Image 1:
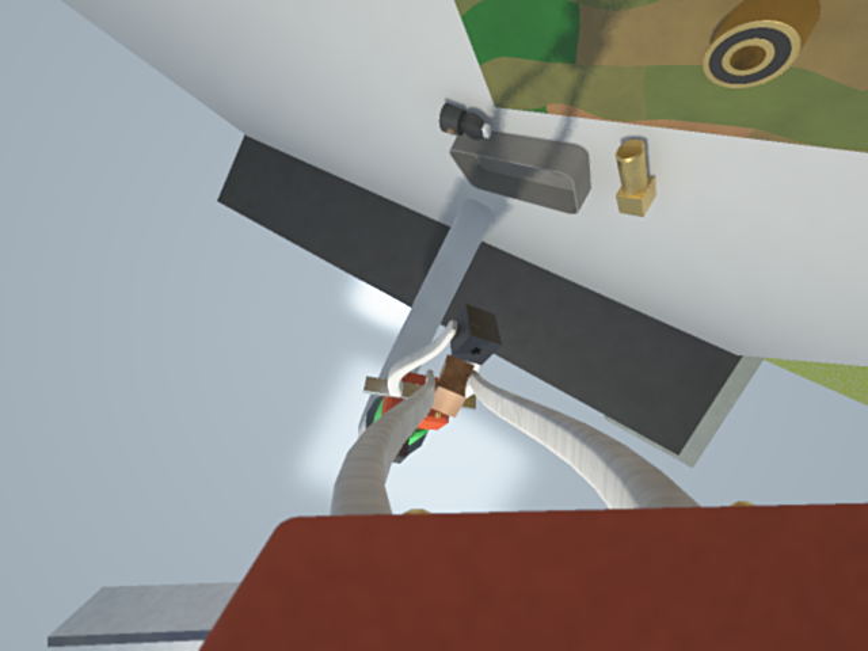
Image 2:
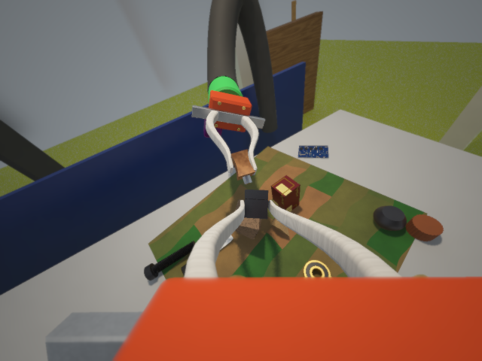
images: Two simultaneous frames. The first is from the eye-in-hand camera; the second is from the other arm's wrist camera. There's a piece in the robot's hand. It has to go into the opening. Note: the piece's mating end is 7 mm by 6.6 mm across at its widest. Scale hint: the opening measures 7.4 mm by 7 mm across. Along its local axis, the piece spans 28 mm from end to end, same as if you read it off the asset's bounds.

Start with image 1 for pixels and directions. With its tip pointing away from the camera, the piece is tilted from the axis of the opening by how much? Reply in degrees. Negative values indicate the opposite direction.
12
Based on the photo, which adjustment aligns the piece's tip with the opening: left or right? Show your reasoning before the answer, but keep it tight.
Tip at [459, 361], opening at [476, 351]
Gap along the axis ≈ 5.7 mm
Pushed straight in, it lands at [458, 353]
Its miss has a component of 17.5 px left
Scale that way ≈ 1.84 px/mm
Offset = 17.5 / 1.84 = 9.5 mm
=> right
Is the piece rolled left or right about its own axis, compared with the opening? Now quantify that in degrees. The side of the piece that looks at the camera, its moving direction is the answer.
Hard to tell from this view: somewhere between 30 degrees left and 11 degrees right. I'd look again from closer, or from another side.
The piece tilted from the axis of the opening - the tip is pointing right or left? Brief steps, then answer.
Tip at [459, 361]
20 mm back along its center line: [449, 389]
If it were straight, that would be at [463, 394]
The difference has a component of 12.2 px left
At about 2.05 px/mm, that's 12.2 / 2.05 = 6.0 mm
Its rear end leans asin(6.0 / 20) = 17° that way, so its tip points right
=> right
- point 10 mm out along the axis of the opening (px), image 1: [478, 366]
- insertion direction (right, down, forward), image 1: [-0.03, -0.73, 0.68]
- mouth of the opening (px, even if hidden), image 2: [257, 190]
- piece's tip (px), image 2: [248, 183]
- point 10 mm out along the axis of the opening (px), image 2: [257, 179]
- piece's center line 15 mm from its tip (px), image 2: [243, 167]
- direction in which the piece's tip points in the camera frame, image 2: [0.31, 0.94, -0.15]
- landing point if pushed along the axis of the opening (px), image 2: [248, 189]
